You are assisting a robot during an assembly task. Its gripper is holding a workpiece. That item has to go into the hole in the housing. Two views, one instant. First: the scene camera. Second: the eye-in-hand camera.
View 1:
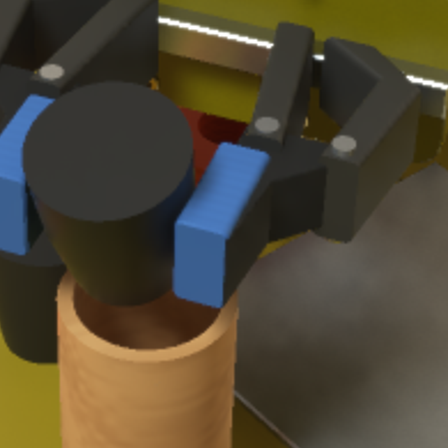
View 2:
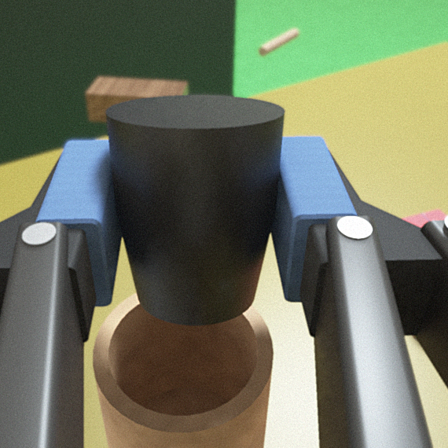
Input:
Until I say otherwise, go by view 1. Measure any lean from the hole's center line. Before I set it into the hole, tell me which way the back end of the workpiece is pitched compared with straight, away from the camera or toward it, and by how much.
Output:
Toward the camera by 15°
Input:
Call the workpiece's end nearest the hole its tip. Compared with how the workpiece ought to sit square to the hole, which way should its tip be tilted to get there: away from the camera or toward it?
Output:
Toward it
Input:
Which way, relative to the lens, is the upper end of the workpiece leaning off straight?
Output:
Toward the lens
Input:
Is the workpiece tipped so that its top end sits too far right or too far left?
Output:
left
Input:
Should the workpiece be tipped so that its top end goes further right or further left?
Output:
right
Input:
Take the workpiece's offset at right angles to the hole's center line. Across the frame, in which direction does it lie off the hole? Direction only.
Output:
left
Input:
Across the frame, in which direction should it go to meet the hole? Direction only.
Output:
right
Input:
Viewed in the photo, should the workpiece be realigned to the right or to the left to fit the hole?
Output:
Right
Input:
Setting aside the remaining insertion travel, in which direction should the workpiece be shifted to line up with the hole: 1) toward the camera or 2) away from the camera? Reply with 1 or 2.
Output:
2
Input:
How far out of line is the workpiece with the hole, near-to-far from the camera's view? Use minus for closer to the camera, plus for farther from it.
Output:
-1.6 mm
